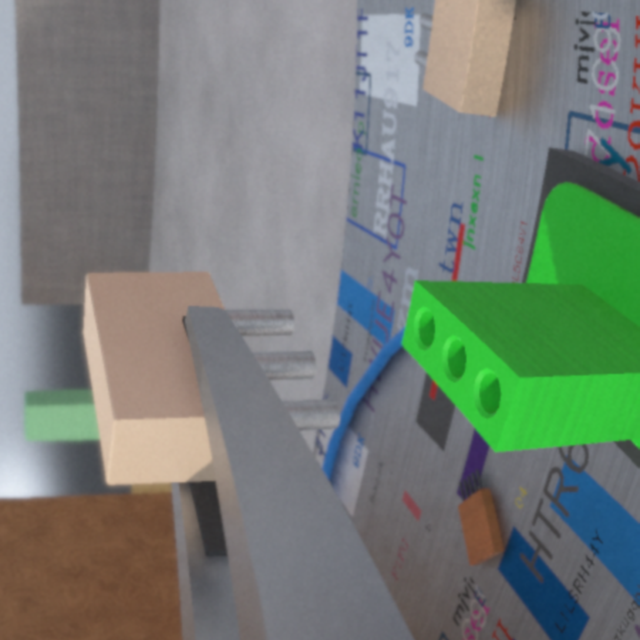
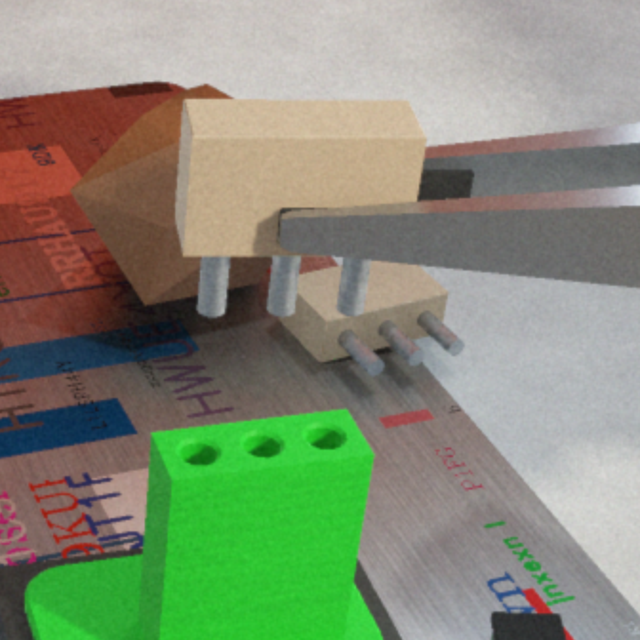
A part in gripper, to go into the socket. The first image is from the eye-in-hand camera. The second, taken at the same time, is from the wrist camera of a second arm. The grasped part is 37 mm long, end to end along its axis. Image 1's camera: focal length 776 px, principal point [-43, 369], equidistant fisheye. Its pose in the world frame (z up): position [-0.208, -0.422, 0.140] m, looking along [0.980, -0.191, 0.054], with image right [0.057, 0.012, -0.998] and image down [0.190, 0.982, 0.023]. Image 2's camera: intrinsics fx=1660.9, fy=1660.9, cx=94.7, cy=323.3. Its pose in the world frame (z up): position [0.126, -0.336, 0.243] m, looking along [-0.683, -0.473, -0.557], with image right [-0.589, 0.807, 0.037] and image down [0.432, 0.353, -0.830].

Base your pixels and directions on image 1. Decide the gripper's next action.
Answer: Turn the part 10° counterclockwise, as seen from its tail end. Then guide it straight in.
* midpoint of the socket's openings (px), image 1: [454, 358]
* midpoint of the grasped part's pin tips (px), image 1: [310, 365]
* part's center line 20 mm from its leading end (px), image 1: [197, 367]
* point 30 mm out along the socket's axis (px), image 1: [307, 362]
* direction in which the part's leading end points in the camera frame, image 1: [1.00, -0.02, -0.06]
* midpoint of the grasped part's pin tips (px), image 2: [280, 309]
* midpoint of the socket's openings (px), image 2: [262, 443]
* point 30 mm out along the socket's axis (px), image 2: [278, 304]
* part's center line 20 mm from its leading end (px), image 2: [292, 207]
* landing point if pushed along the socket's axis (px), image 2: [264, 444]
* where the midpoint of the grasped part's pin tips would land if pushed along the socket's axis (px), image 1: [454, 361]
